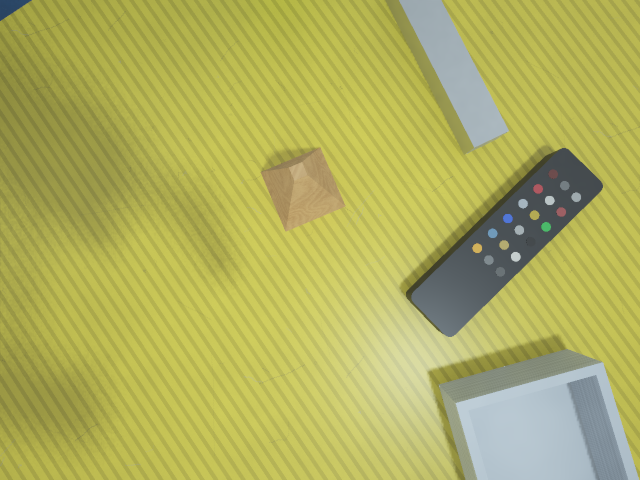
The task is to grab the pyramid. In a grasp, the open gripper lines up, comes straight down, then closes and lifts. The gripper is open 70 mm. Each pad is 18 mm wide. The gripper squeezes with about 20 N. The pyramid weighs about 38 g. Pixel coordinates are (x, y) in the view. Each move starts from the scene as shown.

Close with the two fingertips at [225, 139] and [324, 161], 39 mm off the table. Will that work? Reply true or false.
false

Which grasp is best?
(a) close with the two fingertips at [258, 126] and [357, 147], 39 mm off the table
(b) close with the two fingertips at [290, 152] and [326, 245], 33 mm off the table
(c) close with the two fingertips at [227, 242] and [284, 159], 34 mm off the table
(b)

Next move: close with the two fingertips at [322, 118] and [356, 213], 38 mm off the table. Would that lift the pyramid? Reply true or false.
false

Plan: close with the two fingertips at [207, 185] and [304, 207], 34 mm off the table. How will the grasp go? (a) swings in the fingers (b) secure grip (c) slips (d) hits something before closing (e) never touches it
d

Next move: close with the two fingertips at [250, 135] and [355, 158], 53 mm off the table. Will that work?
No

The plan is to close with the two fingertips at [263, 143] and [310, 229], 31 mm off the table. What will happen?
It's held firmly, and lifts cleanly.

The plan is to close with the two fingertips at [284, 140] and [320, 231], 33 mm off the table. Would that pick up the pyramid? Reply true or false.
true

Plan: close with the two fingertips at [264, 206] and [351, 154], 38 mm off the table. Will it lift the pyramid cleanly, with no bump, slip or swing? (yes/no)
yes

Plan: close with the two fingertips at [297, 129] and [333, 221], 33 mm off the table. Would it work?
Yes.

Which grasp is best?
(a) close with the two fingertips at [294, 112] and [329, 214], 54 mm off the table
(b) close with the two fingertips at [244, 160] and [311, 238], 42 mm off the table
(a)
